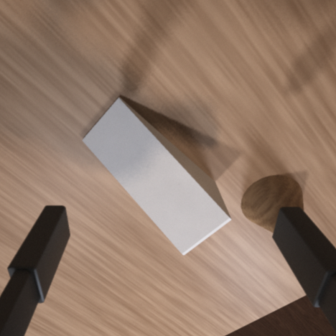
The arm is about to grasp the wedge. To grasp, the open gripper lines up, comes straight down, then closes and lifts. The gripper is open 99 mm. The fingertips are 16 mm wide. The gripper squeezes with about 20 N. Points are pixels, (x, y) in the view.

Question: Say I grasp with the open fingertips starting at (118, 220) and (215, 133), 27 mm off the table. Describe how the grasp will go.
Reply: It's held firmly, and lifts cleanly.
